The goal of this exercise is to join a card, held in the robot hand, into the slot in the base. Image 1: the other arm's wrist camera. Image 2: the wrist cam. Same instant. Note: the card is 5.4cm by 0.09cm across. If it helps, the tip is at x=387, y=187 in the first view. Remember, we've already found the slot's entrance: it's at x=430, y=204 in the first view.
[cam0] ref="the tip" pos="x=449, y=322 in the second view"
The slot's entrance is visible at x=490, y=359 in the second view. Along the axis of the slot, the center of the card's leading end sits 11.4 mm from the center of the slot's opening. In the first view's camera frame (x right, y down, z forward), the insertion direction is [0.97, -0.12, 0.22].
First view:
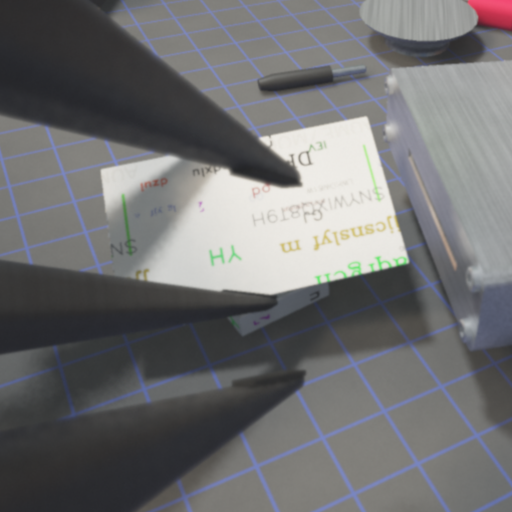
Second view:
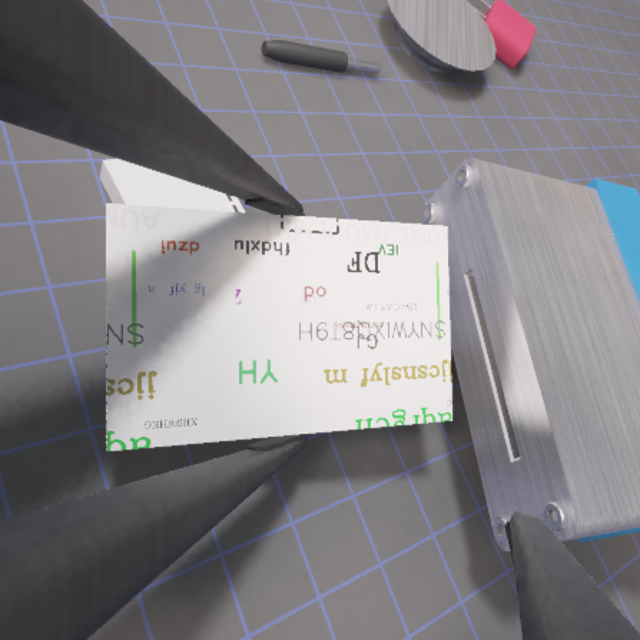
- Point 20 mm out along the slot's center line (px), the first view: x=367, y=211
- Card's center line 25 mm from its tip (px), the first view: x=309, y=203
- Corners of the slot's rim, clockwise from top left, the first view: x=409, y=150, x=455, y=261, x=455, y=267, x=408, y=156
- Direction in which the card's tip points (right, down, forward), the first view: [0.96, -0.22, 0.14]
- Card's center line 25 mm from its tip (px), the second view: x=366, y=323
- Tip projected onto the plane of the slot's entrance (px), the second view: x=481, y=324
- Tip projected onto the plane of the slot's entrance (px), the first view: x=421, y=183
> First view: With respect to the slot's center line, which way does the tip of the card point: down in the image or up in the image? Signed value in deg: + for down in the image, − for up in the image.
-6
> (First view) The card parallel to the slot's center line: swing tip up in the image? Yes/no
No
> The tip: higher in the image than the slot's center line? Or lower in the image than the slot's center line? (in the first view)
Higher
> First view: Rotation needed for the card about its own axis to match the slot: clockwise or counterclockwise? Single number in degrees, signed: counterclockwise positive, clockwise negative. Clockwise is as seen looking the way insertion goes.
23
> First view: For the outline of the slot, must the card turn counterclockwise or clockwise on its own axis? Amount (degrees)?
23 deg counterclockwise
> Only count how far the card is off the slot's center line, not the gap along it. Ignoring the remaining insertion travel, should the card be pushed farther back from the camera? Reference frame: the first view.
No.
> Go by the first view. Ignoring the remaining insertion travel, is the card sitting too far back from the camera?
Yes.
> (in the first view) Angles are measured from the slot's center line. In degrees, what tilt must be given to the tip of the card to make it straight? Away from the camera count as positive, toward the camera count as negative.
+4°
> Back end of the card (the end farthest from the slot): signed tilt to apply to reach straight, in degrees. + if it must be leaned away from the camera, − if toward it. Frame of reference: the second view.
-6°
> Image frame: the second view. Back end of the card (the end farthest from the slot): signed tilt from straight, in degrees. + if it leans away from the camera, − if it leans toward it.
6°
